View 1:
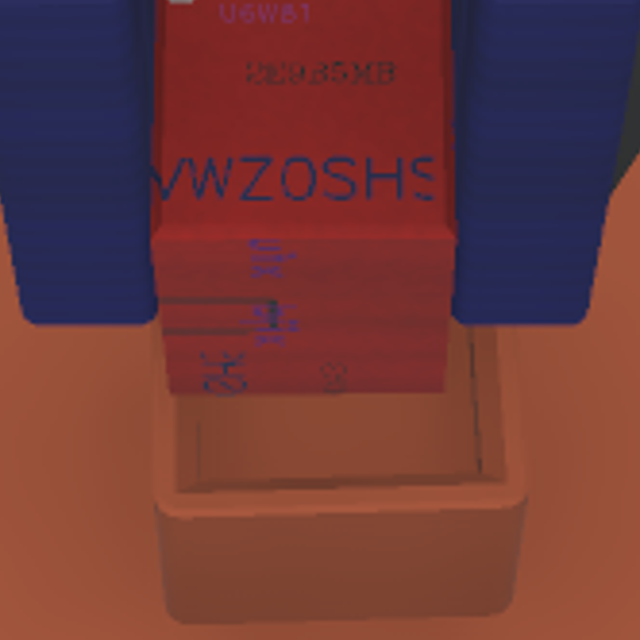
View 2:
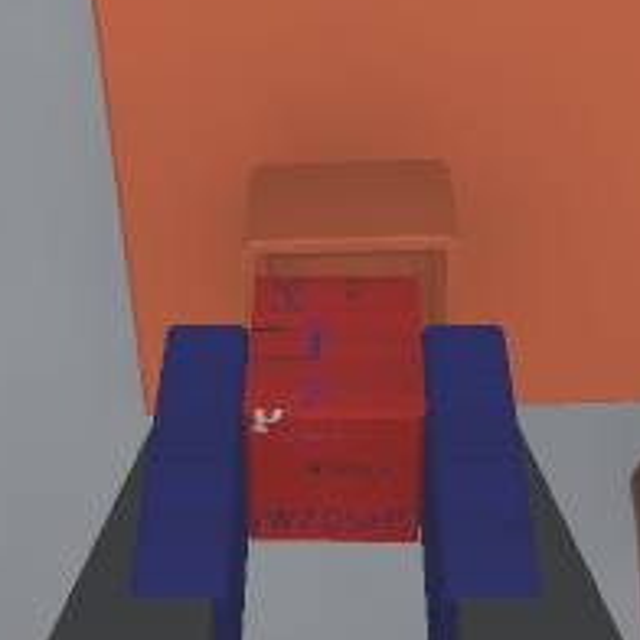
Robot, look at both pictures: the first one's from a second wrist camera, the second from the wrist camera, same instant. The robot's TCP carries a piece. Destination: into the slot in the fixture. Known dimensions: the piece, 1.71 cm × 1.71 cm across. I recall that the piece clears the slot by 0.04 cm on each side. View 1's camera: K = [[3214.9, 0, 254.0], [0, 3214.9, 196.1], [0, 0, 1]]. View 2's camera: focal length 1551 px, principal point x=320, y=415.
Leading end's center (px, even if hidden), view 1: x=306, y=273
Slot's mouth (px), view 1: x=335, y=340
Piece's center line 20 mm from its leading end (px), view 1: x=303, y=130
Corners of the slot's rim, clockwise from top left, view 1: x=193, y=222, x=466, y=213, x=482, y=463, x=198, y=471
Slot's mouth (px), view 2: x=353, y=332
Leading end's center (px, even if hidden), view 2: x=336, y=338
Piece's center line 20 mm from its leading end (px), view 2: x=334, y=456
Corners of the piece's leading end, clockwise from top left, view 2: x=261, y=277, x=411, y=277, x=407, y=395, x=265, y=395
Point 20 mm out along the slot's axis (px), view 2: x=354, y=437
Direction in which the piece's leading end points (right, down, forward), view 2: [0.02, -0.63, 0.78]
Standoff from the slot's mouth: 4.9 mm
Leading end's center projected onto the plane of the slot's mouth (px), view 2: x=336, y=314
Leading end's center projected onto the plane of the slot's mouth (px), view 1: x=306, y=308
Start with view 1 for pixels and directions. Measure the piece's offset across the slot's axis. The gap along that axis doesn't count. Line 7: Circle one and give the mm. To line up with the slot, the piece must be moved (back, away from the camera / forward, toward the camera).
Forward, toward the camera, 2.3 mm
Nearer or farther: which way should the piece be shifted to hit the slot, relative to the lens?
Nearer
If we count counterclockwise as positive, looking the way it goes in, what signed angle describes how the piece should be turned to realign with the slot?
2°
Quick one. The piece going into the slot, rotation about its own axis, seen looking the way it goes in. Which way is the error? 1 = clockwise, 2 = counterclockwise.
1
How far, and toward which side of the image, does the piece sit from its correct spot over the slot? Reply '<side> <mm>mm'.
left 1.9mm
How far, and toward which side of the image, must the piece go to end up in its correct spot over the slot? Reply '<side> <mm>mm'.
right 1.9mm
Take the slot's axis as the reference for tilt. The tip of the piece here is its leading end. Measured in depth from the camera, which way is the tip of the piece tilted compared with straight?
Away from the camera
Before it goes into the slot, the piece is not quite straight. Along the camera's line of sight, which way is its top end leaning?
Toward the camera
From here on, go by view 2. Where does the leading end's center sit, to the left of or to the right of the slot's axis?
Left
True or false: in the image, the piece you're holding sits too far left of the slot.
True
